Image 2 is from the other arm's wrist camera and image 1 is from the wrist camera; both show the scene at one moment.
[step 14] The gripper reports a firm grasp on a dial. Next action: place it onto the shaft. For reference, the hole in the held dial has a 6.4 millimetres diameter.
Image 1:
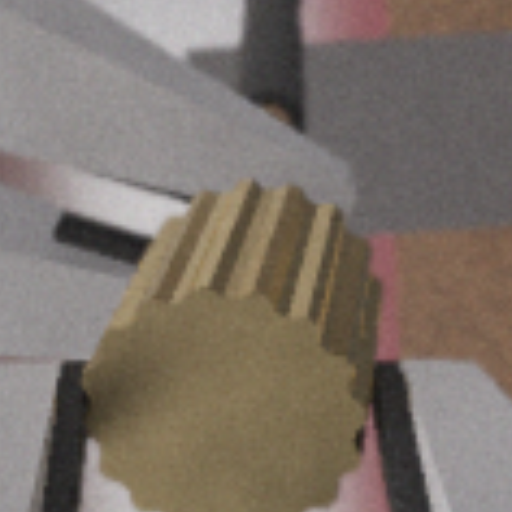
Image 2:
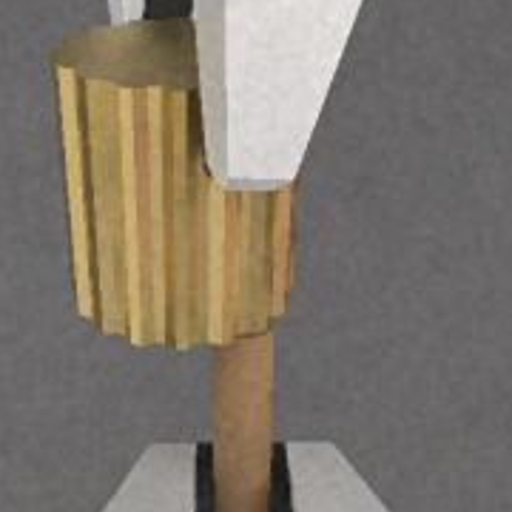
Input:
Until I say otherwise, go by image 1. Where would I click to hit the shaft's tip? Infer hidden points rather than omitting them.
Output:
(260, 335)
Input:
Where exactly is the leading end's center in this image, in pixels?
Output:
(261, 294)
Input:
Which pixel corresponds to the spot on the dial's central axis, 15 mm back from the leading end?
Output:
(234, 377)
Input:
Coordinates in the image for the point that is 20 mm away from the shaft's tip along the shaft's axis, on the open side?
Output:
(256, 453)
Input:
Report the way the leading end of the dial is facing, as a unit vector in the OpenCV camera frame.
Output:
[0.16, -0.43, 0.89]
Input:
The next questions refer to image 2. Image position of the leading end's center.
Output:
(181, 290)
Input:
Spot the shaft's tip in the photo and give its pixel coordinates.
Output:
(242, 325)
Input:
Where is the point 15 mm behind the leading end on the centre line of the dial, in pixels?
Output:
(180, 132)
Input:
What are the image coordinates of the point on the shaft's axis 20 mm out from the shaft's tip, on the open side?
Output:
(242, 113)
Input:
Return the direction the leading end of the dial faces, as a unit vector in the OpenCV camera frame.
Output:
[0.00, 0.79, 0.61]
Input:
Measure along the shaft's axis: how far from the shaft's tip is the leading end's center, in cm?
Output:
0.4 cm
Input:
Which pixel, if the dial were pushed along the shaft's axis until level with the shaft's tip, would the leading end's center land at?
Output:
(182, 333)
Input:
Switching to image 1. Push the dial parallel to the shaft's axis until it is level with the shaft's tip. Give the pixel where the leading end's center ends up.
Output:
(262, 273)
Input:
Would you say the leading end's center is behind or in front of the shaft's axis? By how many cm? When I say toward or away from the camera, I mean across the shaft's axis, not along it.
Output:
0.6 cm in front
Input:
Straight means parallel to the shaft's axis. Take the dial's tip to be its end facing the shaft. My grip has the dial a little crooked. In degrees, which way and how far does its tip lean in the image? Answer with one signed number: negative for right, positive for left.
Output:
-7°
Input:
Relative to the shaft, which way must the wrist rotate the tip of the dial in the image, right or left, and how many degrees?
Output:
Left, 7 degrees
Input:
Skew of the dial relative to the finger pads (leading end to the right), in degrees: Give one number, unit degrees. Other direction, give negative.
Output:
10
